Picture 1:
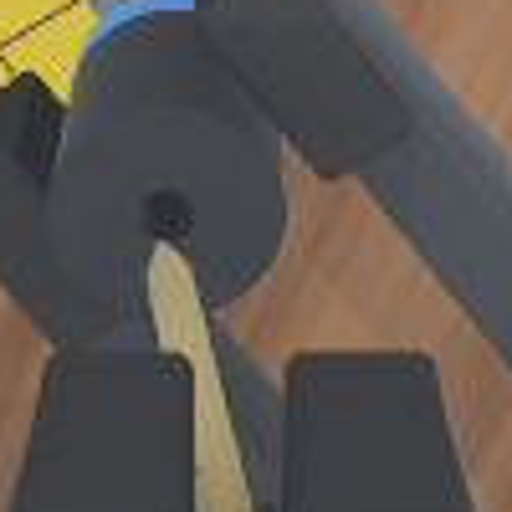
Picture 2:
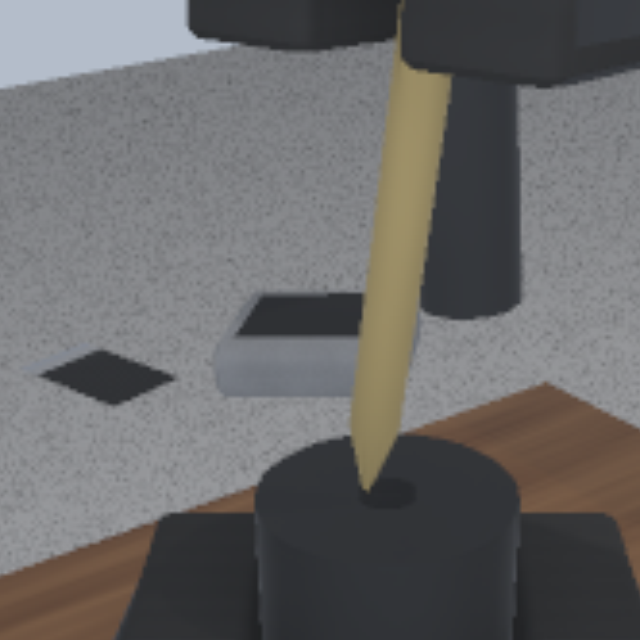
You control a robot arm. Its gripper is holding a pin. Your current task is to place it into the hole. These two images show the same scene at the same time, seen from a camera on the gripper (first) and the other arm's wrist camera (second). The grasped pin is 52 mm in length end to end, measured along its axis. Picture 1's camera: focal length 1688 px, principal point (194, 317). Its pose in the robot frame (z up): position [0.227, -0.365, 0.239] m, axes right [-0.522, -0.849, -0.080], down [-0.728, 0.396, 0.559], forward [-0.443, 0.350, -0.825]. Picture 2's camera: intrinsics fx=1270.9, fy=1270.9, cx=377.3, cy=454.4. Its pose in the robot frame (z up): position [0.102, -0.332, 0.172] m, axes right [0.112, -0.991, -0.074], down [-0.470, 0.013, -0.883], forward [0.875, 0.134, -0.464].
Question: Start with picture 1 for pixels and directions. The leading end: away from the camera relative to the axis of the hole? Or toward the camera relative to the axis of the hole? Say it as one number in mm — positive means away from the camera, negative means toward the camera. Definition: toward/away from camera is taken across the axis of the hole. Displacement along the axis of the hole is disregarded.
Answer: 2

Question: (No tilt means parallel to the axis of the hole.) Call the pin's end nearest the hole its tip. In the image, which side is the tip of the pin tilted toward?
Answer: Left
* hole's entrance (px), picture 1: (167, 216)
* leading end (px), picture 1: (161, 242)
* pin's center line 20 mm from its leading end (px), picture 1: (195, 391)
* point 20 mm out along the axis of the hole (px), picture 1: (156, 361)
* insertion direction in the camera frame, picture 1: [0.02, -0.53, 0.85]
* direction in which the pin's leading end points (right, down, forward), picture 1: [-0.13, -0.53, 0.84]
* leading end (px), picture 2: (366, 488)
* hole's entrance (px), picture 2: (386, 493)
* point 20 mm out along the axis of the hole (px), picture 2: (386, 208)
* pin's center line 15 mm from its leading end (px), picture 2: (393, 287)
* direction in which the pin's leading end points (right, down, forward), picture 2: [-0.11, 0.83, 0.55]
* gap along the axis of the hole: 1 mm
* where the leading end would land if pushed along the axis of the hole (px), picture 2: (366, 501)
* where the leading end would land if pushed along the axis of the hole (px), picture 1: (161, 236)
